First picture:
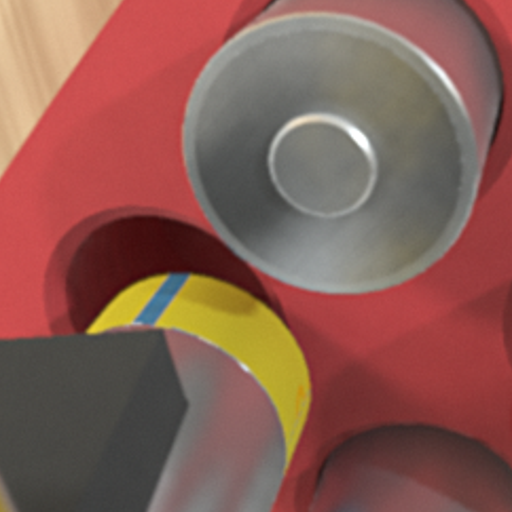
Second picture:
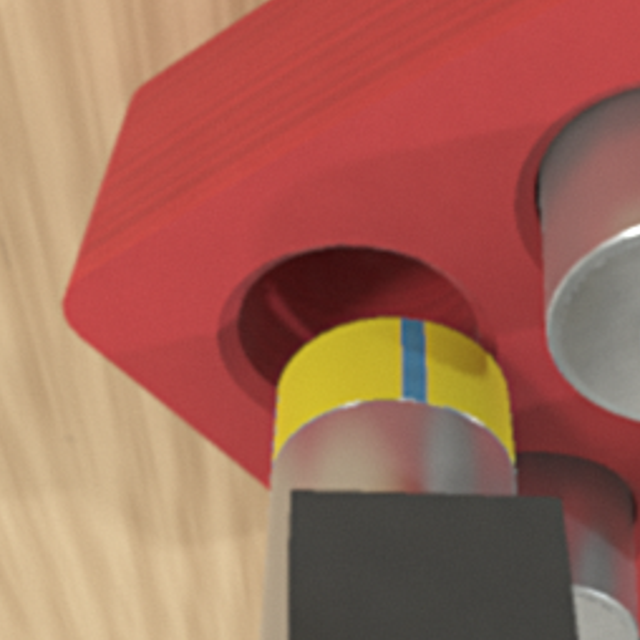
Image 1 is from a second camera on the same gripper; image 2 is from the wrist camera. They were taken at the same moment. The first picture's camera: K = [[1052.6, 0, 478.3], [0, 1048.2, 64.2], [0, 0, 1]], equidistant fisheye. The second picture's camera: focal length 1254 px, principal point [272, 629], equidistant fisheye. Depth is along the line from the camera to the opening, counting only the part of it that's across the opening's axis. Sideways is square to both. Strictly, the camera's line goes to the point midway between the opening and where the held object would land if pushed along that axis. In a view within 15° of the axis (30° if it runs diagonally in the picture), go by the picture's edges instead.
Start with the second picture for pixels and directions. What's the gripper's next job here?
Tilt the held battery's tail end 3° to the left and 3° further from the camera, pivoting on its leading end. Shift the held battery 5 mm to the left and 5 mm nearer to the camera. Then guide it straight in.
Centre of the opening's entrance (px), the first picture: [162, 327]
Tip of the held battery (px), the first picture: [199, 375]
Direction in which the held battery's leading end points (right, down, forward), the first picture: [0.05, -0.23, 0.97]
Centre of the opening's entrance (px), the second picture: [356, 349]
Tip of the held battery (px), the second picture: [392, 402]
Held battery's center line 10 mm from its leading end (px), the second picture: [393, 468]
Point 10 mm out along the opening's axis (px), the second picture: [349, 416]
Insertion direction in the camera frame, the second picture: [0.11, -0.85, 0.51]
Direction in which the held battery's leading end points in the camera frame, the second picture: [0.06, -0.82, 0.57]
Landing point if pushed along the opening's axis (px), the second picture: [394, 382]
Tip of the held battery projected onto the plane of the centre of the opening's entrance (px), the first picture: [208, 361]
